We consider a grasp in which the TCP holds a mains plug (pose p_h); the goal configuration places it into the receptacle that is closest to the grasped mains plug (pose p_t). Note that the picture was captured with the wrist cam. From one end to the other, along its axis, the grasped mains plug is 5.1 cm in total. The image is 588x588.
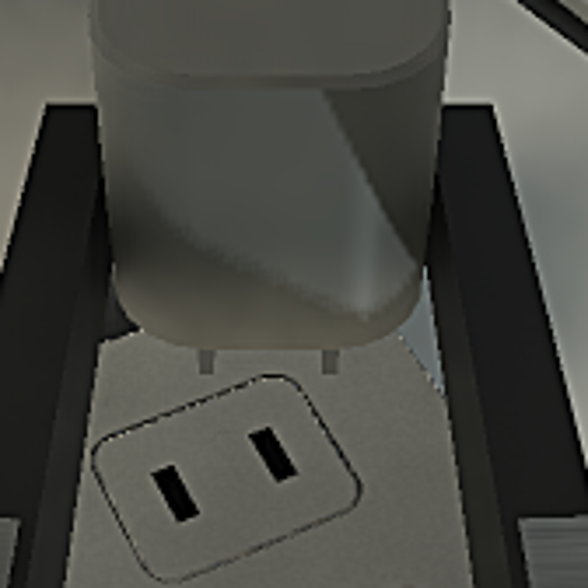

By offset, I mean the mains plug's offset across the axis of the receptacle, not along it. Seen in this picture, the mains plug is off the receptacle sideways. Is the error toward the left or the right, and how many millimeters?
Toward the right, 5.1 mm
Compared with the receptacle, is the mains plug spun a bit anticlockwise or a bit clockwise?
clockwise
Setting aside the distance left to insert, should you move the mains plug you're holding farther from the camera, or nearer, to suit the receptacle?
Farther
